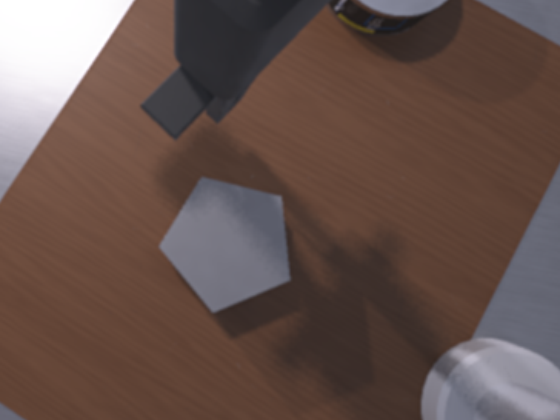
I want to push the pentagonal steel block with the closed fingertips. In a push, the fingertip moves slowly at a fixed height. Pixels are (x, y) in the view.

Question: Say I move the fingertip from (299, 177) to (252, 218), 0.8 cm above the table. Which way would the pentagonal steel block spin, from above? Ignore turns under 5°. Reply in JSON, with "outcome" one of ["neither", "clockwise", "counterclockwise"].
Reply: {"outcome": "neither"}
